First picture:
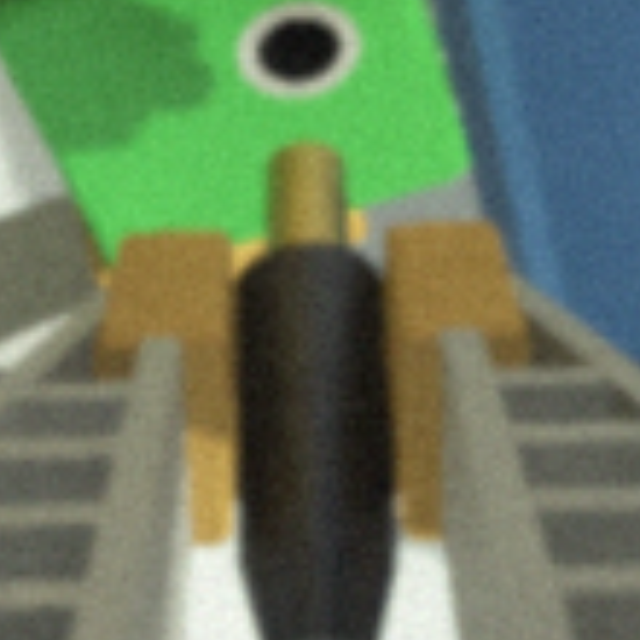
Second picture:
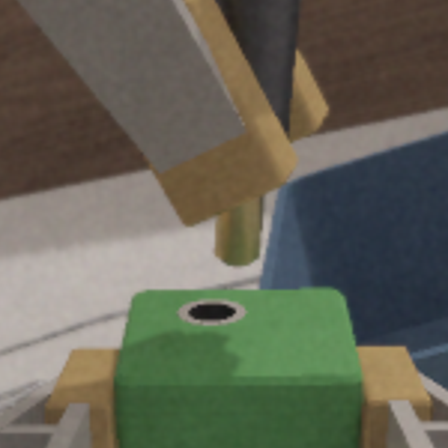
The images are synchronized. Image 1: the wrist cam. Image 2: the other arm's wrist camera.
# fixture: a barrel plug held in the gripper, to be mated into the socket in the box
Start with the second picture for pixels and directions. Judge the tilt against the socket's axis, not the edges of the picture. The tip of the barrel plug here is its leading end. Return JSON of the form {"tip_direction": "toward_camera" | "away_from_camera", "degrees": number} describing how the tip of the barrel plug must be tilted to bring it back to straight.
{"tip_direction": "toward_camera", "degrees": 7}
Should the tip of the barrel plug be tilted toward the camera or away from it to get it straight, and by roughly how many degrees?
Toward the camera, 7°
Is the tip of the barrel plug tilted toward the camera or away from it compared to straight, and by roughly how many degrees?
Away from the camera, 7°
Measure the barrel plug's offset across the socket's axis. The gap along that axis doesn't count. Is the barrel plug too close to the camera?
Yes.
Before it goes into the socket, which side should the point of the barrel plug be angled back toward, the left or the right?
It should be angled back toward the right.
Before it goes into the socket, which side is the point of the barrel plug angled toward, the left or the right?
It's angled toward the left.
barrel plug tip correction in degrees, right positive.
4
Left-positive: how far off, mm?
-3.1 mm
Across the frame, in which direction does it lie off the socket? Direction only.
right
